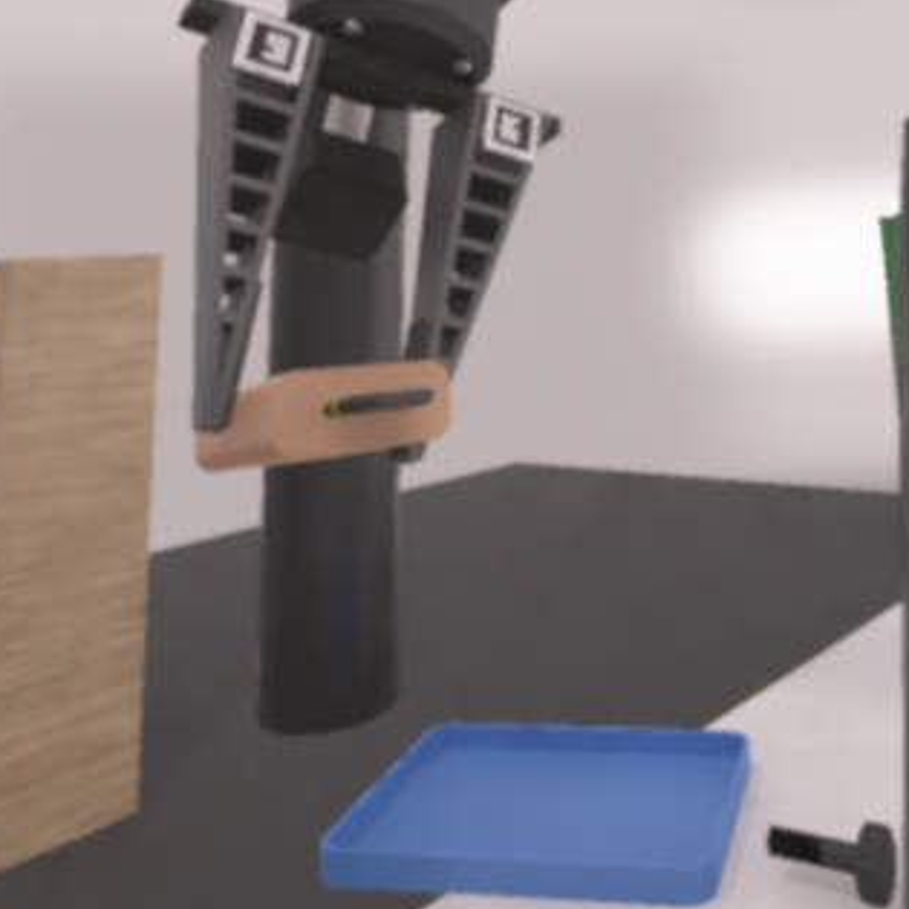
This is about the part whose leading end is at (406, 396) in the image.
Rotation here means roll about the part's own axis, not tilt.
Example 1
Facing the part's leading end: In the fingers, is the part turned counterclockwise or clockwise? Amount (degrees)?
counterclockwise, 15°
